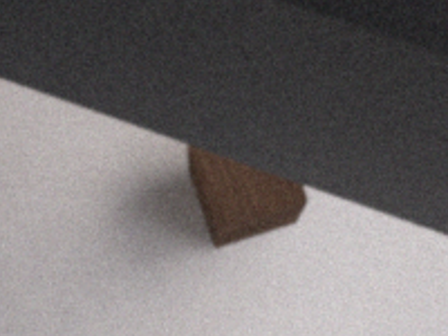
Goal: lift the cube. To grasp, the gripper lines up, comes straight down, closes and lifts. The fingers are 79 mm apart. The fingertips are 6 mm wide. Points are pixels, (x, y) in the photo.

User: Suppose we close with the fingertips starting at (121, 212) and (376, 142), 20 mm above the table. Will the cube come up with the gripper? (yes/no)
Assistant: yes
